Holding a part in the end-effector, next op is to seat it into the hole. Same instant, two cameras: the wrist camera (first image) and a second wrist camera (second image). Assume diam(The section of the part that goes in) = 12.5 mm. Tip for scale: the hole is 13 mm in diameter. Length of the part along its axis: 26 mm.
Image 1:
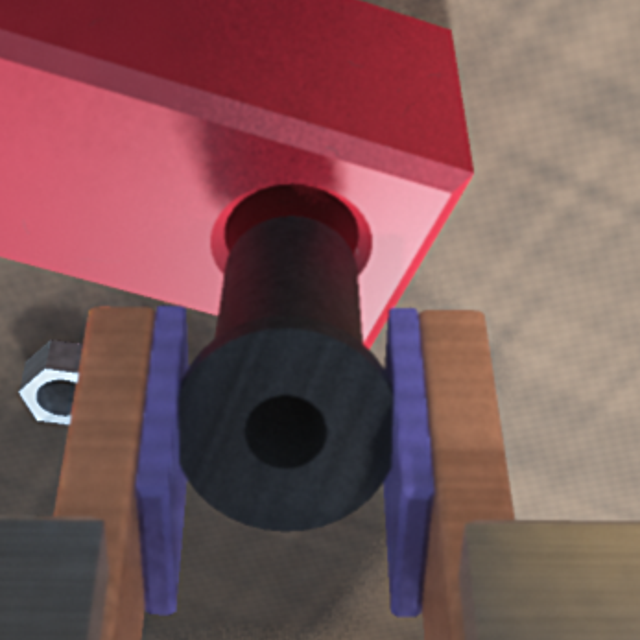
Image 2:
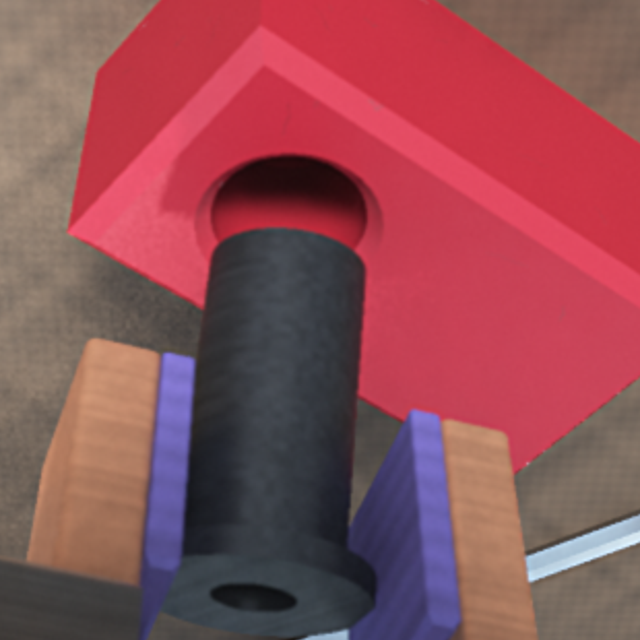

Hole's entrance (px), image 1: (291, 244)
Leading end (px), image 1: (291, 278)
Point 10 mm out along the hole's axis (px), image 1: (290, 323)
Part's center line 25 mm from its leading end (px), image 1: (286, 425)
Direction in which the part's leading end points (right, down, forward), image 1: [0.01, -0.24, 0.97]
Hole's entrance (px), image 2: (288, 227)
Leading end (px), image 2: (288, 267)
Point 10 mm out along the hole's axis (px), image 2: (288, 313)
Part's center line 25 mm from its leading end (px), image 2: (254, 584)
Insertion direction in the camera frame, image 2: [0.00, -0.55, 0.84]
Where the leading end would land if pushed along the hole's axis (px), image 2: (288, 229)
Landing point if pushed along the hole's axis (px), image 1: (291, 243)
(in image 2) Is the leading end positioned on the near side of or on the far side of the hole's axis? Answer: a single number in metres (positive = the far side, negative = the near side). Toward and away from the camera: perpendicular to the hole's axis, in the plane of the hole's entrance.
0.0001
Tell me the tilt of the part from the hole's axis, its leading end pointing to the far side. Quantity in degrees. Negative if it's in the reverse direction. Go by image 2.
-19
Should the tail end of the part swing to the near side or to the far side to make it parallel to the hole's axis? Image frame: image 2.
Near side
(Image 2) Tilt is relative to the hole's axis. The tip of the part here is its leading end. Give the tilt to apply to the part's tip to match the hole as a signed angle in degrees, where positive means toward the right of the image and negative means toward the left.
-5°
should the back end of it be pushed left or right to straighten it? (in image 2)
right
